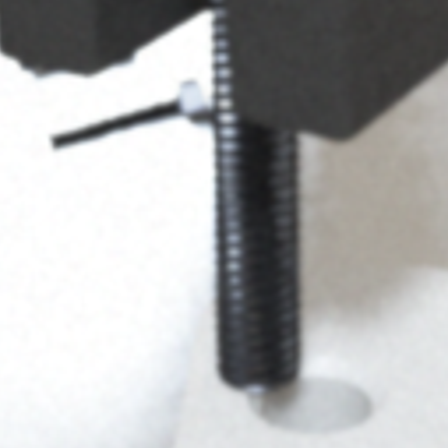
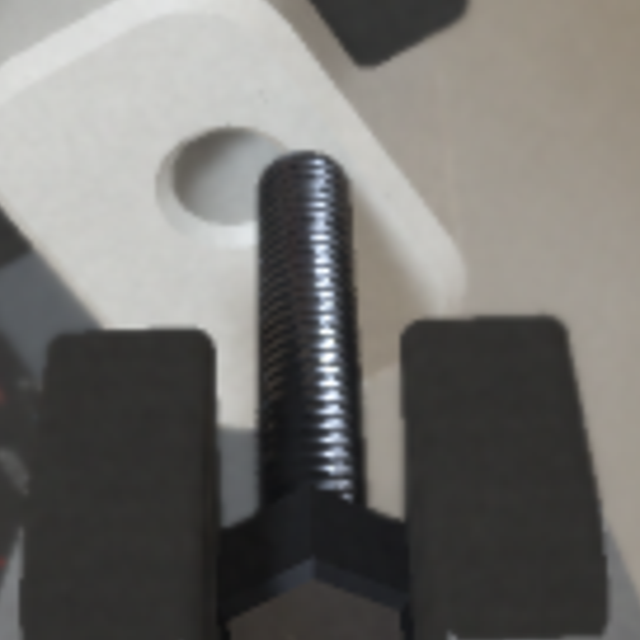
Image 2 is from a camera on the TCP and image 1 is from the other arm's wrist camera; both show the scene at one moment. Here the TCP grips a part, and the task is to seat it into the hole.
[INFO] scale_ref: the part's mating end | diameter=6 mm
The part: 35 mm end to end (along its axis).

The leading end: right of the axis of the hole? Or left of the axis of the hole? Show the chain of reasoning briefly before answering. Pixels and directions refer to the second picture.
Leading end at [303, 187], hole at [229, 187]
Gap along the axis ≈ 0.1 mm
Pushed straight in, it lands at [303, 185]
Its miss has a component of 73.8 px right
Scale that way ≈ 16.12 px/mm
Offset = 73.8 / 16.12 = 4.6 mm
=> right

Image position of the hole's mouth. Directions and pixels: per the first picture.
[316, 393]

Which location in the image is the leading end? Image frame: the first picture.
[259, 371]

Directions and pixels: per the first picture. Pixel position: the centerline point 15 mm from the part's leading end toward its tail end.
[255, 167]

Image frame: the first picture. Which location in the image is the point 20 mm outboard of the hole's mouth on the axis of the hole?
[314, 112]

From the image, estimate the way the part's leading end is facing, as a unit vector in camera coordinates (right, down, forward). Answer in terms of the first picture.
[0.00, 0.97, 0.26]

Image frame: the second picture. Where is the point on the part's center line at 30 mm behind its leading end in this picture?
[314, 575]

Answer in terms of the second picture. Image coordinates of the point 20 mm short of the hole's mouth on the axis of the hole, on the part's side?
[225, 427]

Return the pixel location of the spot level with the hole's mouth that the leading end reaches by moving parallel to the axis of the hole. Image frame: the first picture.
[259, 373]

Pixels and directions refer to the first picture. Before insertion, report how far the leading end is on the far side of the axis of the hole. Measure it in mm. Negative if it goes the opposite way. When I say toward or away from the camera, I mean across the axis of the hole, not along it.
2.5

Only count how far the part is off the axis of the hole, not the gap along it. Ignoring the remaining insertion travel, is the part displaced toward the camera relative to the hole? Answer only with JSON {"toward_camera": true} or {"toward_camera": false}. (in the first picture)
{"toward_camera": false}
